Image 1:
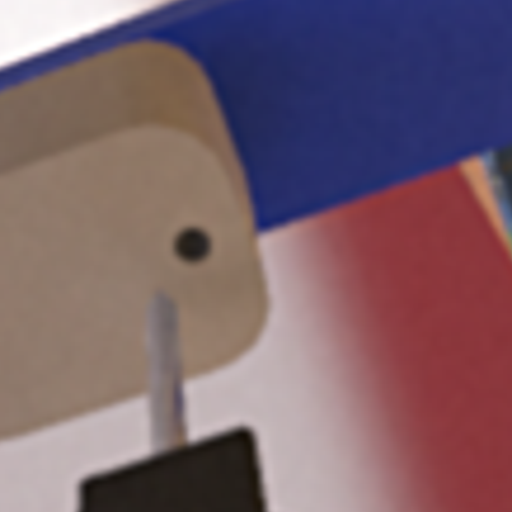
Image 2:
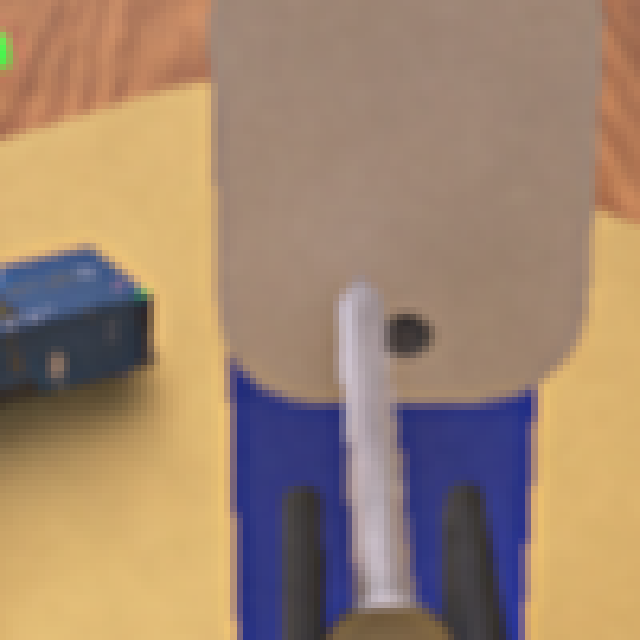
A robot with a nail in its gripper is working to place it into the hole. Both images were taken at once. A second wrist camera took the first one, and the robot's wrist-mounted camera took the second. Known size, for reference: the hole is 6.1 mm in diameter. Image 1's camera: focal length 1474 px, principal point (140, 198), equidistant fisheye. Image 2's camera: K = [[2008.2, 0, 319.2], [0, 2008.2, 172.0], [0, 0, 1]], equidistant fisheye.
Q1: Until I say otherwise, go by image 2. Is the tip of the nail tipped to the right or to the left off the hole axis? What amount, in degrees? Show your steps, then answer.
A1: Tip at (359, 279)
50 mm back along its center line: (376, 502)
If it were straight, that would be at (376, 502)
The difference has a component of 0.0 px to the left
At about 10.68 px/mm, that's 0.0 / 10.68 = 0.0 mm
Its back end leans asin(0.0 / 50) = 0° that way
Answer: 0 degrees
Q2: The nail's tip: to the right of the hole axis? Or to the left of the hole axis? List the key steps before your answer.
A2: Tip at (359, 279), hole at (406, 336)
Gap along the axis ≈ 0.2 mm
Pushed straight in, it lands at (359, 278)
Its miss has a component of 40.4 px to the left
Scale that way ≈ 8.55 px/mm
Offset = 40.4 / 8.55 = 4.7 mm
Answer: left
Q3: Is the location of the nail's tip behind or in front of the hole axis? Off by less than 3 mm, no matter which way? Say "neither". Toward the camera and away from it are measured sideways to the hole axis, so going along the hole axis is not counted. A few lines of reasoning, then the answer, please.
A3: Image 2: tip at (359, 279), hole at (406, 336)
Image 1: tip at (160, 291), hole at (192, 245)
Let g be the gap along the axis, d the offset away from image 2's camera, and s the offset to the right in image 2
s ≈ -4.7 mm
In image 2 it looks -7.2 mm out along the axis: 0.45 g + 0.89 d + 0.02 s = -7.2
In image 1 it looks 6.6 mm out along the axis: 0.4 g - 0.31 d - 0.86 s = 6.6
Solving: g = 0.1 mm, d = -8.1 mm
Answer: in front
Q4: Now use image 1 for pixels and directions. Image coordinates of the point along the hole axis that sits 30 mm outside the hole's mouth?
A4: (202, 332)
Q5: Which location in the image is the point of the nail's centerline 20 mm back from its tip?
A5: (163, 350)
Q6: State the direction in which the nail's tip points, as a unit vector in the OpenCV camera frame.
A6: [-0.01, -0.37, 0.93]
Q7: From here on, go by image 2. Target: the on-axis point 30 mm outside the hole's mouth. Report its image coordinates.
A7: (421, 463)
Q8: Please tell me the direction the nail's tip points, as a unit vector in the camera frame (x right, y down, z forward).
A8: [-0.01, -0.37, 0.93]
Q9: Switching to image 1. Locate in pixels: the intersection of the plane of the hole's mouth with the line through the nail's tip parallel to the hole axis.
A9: (160, 291)
